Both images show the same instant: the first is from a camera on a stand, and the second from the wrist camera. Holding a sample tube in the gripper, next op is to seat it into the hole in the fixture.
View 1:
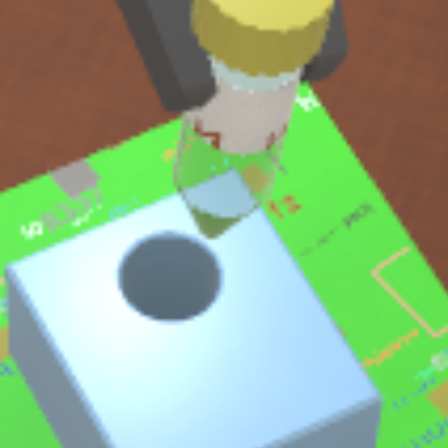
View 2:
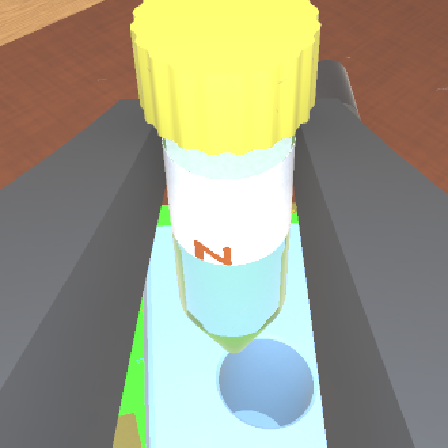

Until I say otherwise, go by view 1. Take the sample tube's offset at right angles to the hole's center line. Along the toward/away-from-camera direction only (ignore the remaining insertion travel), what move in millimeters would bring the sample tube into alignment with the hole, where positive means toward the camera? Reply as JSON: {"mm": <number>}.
{"mm": 3.2}

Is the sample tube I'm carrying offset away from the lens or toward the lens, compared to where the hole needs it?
It's offset away from the lens.

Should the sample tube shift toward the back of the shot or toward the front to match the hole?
Toward the front

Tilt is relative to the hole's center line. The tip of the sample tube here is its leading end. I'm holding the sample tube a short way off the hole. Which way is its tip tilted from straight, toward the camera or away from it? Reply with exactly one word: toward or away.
toward

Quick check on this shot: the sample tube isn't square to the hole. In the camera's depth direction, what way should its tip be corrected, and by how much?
Away from the camera, 3°

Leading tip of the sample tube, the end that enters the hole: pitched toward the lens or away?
Toward the lens

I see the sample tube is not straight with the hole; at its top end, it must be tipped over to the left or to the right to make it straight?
It must be tipped to the left.

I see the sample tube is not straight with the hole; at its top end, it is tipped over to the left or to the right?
It is tipped to the right.

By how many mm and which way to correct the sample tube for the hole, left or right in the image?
7.5 mm left
